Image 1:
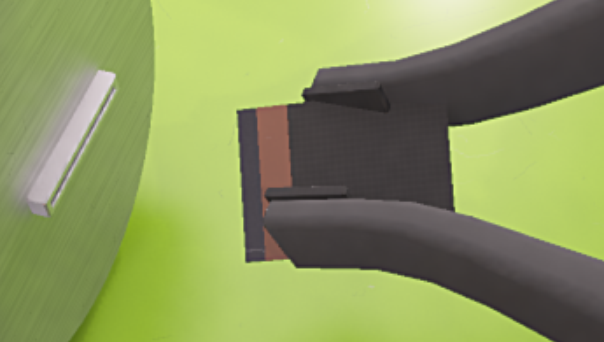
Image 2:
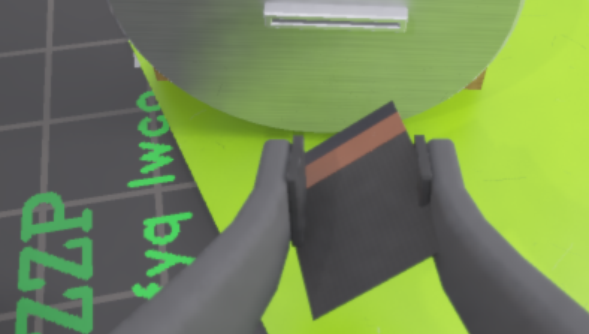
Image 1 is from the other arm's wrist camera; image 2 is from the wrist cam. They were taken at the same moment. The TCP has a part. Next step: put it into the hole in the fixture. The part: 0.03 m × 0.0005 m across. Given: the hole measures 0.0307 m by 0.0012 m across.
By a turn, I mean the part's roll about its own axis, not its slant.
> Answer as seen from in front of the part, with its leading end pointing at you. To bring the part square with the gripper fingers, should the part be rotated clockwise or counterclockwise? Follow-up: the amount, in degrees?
counterclockwise, 28 degrees
